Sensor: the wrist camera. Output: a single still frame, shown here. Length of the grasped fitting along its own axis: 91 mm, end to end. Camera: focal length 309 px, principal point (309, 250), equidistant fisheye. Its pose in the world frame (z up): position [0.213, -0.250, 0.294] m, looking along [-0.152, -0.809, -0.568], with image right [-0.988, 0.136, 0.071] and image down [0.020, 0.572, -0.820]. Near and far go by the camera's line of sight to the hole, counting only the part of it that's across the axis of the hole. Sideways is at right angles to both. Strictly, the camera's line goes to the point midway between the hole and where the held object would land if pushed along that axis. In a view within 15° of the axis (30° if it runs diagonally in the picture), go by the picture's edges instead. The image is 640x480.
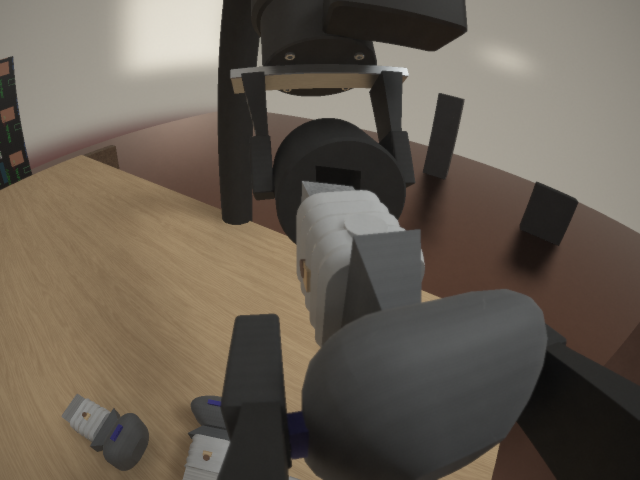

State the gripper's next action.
Swing the grasped fitting's rear end 4° to the left and 2° toward the viewer, pivoting on its tip. Twist it 2° anticlockwise, as seen from its rear end. Shift the grasped fitting 7.3 mm to the right and 3.8 mm away from the viewer. Then push it straight in.

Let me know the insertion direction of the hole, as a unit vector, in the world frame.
[0.00, -1.00, 0.00]

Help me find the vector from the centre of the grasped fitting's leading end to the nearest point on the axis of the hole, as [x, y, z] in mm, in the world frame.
[-8.2, 0.0, -0.1]

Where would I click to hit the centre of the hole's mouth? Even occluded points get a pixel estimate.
(338, 200)

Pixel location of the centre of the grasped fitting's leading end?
(325, 217)

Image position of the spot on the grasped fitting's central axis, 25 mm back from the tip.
(345, 257)

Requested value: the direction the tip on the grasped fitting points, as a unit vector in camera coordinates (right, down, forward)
[-0.21, -0.58, 0.79]

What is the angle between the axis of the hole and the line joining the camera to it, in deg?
29

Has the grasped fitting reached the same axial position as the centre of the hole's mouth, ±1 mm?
No

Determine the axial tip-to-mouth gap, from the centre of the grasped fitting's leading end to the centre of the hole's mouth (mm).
14.6

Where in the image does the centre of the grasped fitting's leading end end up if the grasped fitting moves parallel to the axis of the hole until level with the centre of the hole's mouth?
(318, 200)
